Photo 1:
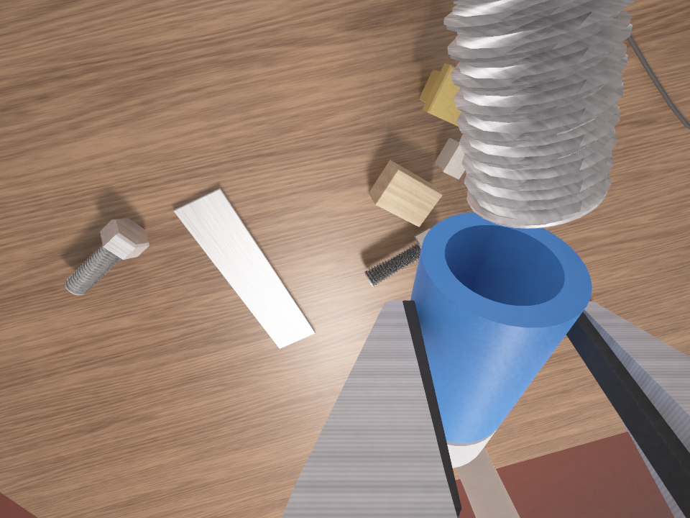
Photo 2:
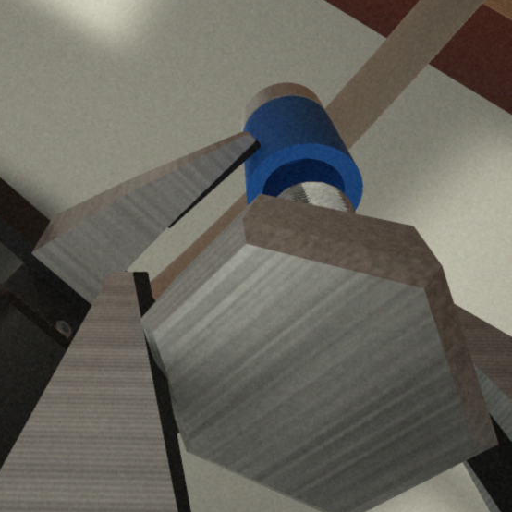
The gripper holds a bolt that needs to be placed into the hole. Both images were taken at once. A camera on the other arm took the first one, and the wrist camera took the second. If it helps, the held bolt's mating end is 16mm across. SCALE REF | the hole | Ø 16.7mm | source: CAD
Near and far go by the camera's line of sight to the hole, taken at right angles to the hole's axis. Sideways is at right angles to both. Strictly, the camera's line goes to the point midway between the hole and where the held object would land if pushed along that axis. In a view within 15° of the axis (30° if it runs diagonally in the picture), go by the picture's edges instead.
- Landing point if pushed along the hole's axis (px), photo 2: (303, 193)
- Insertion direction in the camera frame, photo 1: [-0.02, 0.72, 0.69]
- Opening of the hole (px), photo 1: (502, 261)
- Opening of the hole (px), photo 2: (302, 193)
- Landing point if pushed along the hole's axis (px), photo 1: (503, 259)
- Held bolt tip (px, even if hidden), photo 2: (311, 218)
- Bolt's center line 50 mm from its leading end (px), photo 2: (301, 311)
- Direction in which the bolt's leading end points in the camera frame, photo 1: [0.30, 0.73, 0.61]
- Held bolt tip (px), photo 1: (532, 191)
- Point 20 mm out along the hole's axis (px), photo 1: (559, 128)
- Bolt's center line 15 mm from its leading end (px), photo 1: (532, 65)
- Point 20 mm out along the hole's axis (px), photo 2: (316, 239)
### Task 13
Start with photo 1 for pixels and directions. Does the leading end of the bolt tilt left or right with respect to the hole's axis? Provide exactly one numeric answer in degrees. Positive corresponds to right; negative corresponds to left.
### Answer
18
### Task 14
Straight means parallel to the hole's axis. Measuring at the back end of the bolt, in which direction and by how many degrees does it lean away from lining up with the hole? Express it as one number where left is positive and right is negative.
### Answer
+18°
